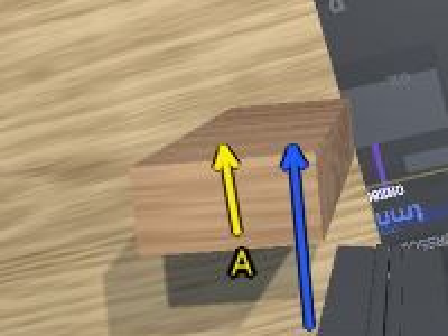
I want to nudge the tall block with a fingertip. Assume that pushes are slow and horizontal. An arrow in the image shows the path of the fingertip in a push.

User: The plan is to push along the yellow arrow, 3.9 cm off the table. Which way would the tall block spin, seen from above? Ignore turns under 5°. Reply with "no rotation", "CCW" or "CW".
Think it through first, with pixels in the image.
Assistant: The push goes from (237, 231) to (223, 148).
In the image, it goes mostly up.
The center of mass is at (267, 159). Projected to the push's height, it's at (276, 150).
The push's line passes left of the center of mass.
Pushing up, left of the center of mass, turns it clockwise.
Answer: CW
